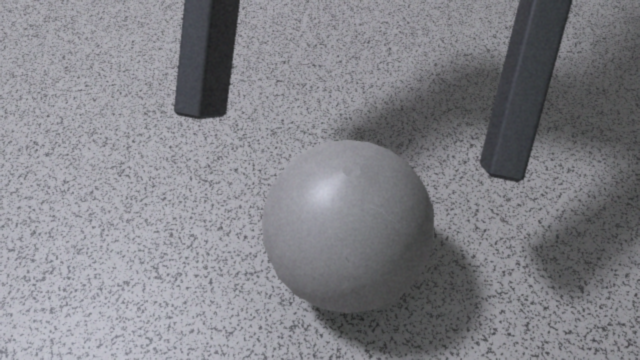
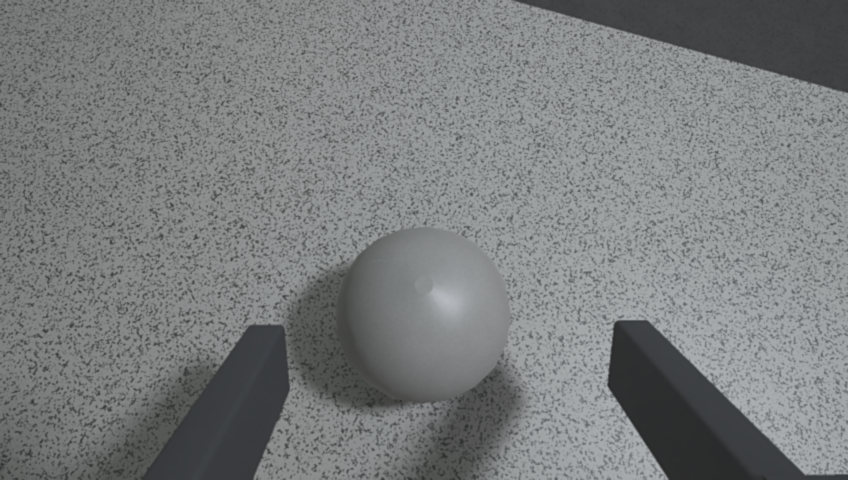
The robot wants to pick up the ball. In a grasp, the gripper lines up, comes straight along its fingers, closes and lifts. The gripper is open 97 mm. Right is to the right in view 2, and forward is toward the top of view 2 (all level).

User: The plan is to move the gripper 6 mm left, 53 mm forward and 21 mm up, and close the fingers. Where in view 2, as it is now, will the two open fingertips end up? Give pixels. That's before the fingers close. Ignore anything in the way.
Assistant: [270, 171] and [586, 168]

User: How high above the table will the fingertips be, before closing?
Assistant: 72 mm

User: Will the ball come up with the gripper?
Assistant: No

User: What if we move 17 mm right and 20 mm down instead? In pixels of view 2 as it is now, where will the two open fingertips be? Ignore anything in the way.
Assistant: [353, 369] and [638, 365]

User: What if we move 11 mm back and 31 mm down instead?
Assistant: [306, 405] and [582, 401]
